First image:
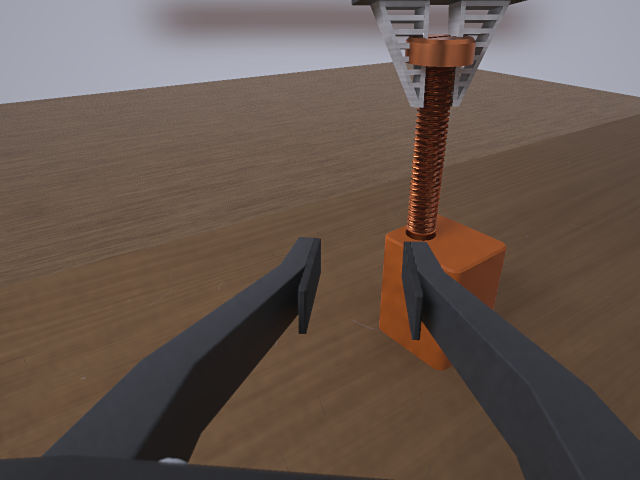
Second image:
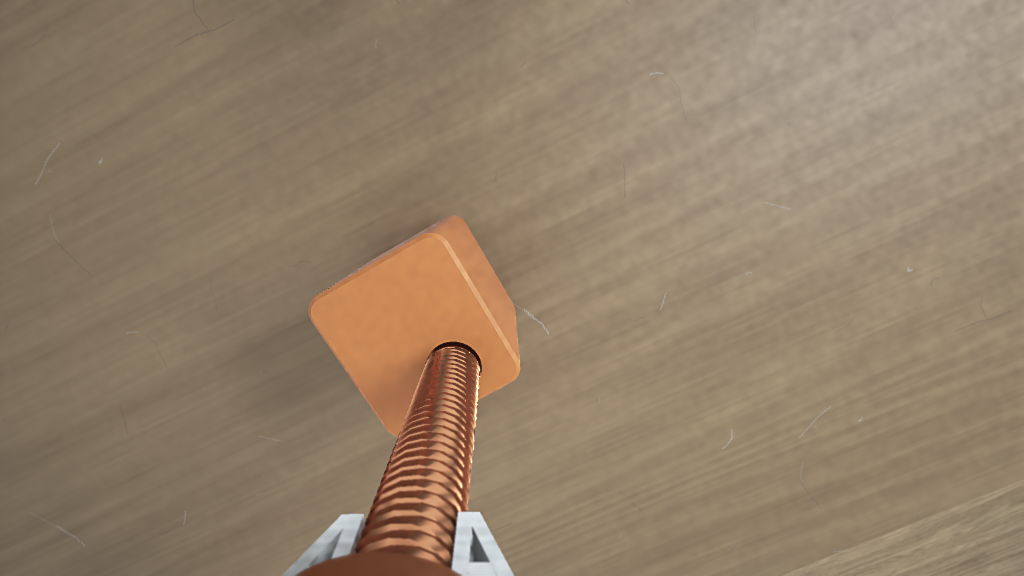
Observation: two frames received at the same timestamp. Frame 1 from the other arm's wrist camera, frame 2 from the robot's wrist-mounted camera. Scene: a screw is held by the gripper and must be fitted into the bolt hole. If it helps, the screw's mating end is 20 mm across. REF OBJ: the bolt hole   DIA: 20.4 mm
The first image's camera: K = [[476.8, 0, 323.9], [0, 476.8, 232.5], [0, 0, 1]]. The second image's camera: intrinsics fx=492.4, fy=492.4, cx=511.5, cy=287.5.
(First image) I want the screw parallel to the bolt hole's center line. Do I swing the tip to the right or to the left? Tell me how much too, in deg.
0°
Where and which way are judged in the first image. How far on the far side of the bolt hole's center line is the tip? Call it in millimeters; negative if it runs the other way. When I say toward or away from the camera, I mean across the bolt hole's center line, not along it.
-0.2
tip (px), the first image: (421, 229)
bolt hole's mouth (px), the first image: (420, 233)
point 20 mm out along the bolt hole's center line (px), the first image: (423, 206)
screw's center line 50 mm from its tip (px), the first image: (428, 157)
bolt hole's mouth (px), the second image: (453, 368)
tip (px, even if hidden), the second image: (453, 371)
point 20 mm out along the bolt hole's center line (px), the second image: (447, 392)
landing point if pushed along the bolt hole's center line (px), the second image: (453, 368)
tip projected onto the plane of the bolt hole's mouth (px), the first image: (420, 233)
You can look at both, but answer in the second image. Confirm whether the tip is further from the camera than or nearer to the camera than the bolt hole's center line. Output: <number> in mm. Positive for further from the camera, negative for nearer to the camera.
-0.2
